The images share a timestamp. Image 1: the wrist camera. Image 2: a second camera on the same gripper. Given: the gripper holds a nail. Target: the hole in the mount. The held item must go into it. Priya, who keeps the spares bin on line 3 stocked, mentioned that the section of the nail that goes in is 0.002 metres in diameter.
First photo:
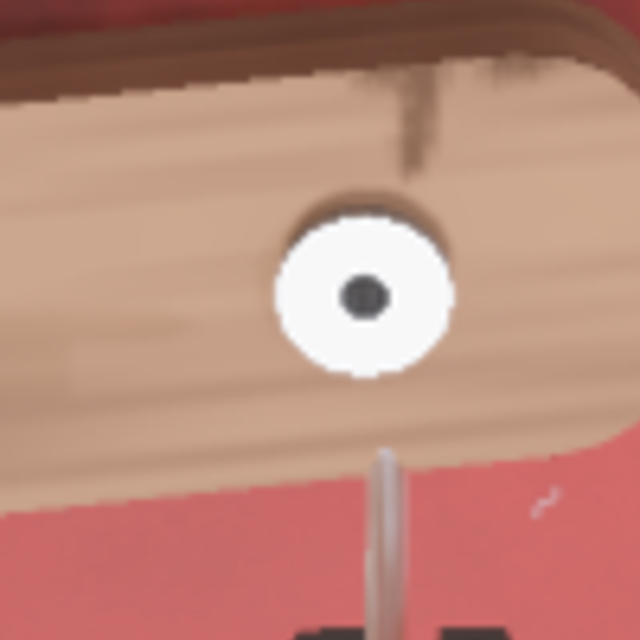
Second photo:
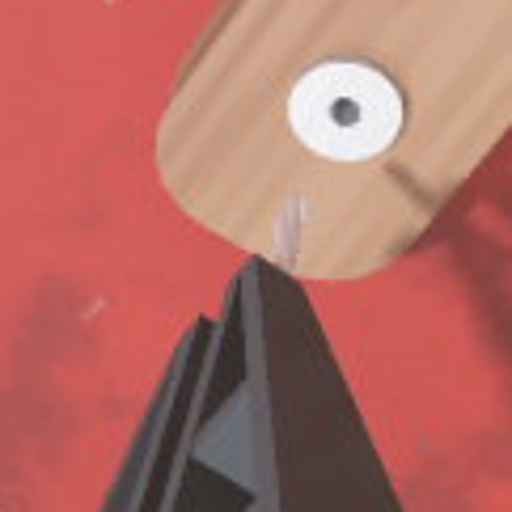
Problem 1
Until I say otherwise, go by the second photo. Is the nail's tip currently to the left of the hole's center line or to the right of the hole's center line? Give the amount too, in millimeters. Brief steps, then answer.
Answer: Tip at (297, 190), hole at (345, 112)
Gap along the axis ≈ 14.3 mm
Pushed straight in, it lands at (313, 105)
Its miss has a component of 32.2 px left
Scale that way ≈ 10.81 px/mm
Offset = 32.2 / 10.81 = 3.0 mm
Final answer: Left, 3.0 mm
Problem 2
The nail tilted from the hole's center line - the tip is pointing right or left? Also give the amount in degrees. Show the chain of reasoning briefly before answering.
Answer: Tip at (297, 190)
10 mm back along its center line: (283, 257)
If it were straight, that would be at (283, 257)
The difference has a component of 0.0 px left
At about 12.28 px/mm, that's 0.0 / 12.28 = 0.0 mm
Its back end leans asin(0.0 / 10) = 0° that way
Final answer: 0°
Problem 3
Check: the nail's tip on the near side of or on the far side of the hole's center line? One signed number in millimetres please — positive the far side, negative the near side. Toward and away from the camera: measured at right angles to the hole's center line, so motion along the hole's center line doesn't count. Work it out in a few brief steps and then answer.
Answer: The second photo: tip at (297, 190), hole at (345, 112)
The first photo: tip at (386, 448), hole at (364, 297)
Let g be the gap along the axis, d the offset away from the second photo's camera, and s the offset to the right in the second photo
s ≈ -3.0 mm
In the second photo it looks 7.3 mm out along the axis: 0.52 g + 0.86 d + 0.01 s = 7.3
In the first photo it looks 8.5 mm out along the axis: 0.43 g - 0.48 d - 0.76 s = 8.5
Solving: g = 14.3 mm, d = -0.1 mm
Final answer: -0.1
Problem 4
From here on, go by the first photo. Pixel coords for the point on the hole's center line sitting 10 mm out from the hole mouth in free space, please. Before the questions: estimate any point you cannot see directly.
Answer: (362, 372)
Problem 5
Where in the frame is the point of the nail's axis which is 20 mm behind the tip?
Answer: (384, 639)
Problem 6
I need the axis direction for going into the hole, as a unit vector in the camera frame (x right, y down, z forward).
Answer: [-0.08, -0.42, 0.90]
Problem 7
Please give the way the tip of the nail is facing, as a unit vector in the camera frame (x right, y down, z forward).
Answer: [-0.08, -0.42, 0.90]
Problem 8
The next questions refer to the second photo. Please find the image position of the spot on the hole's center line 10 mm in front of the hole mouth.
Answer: (335, 170)
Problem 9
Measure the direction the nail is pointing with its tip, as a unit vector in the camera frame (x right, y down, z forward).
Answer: [0.05, -0.48, 0.87]
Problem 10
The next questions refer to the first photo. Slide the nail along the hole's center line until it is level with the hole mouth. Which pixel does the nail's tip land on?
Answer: (388, 336)
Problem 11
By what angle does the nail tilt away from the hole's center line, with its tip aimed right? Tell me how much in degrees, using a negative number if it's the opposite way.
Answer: 0
